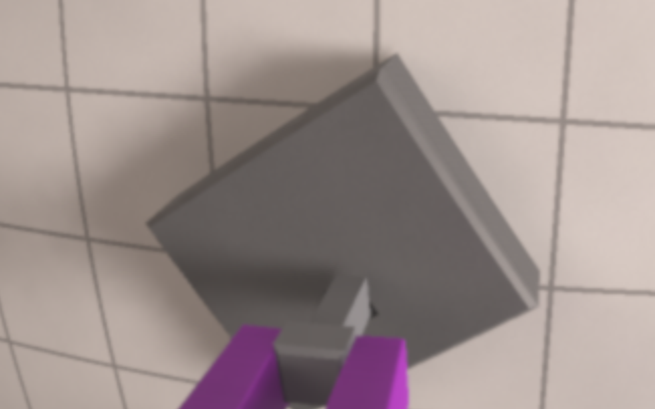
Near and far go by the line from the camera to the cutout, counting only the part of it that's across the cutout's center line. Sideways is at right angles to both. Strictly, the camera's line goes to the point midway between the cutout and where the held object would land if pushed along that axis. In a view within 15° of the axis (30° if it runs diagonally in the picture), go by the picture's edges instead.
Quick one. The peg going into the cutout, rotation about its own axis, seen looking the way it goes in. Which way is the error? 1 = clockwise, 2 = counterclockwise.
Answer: 1
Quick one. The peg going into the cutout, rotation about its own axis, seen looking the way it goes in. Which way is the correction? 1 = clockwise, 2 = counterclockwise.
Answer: 2
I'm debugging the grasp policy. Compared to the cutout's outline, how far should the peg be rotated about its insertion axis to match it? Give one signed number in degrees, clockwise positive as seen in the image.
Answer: -32.0°
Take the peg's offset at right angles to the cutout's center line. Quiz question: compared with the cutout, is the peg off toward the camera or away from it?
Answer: Toward it
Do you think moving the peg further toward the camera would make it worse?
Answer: Yes
